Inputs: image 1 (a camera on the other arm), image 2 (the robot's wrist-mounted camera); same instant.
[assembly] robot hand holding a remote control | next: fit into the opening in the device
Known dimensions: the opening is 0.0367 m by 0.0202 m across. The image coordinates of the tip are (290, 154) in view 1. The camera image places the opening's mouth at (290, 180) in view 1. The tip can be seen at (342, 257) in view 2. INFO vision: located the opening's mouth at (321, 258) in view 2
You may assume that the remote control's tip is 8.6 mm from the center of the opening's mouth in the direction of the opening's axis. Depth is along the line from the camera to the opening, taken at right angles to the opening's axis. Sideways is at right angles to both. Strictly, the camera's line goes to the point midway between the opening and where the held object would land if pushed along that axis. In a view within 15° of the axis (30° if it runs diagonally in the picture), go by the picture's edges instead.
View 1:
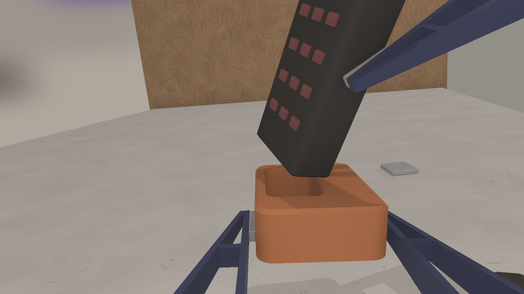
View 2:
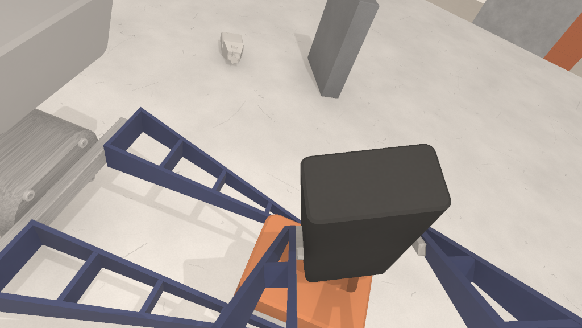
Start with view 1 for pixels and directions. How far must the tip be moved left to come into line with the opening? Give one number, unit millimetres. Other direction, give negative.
-0.2

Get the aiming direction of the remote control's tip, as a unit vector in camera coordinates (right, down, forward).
[-0.29, 0.87, 0.39]

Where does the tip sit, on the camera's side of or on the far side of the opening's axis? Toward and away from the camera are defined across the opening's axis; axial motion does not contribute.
far side

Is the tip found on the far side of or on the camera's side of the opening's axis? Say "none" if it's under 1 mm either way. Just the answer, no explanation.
far side

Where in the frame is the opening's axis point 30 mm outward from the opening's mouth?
(290, 103)

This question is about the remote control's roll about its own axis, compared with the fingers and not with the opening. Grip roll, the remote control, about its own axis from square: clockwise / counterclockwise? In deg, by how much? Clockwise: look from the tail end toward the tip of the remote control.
5° counterclockwise

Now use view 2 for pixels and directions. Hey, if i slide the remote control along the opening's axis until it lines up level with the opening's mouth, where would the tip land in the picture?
(335, 265)

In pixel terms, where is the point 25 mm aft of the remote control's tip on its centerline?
(349, 241)

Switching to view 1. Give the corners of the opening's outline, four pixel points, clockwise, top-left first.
(264, 168), (309, 167), (325, 195), (266, 197)

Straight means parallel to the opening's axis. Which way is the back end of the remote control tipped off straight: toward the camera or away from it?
The back end is tipped toward the camera.

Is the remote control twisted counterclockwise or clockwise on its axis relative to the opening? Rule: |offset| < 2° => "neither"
counterclockwise

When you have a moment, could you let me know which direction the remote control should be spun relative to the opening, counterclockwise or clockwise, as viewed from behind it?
Clockwise

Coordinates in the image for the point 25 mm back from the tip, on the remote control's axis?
(311, 97)

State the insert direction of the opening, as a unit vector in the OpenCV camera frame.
[0.03, 0.98, 0.21]

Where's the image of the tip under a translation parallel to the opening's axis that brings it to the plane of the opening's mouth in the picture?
(290, 175)

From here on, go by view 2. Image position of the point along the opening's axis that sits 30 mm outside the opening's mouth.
(347, 225)
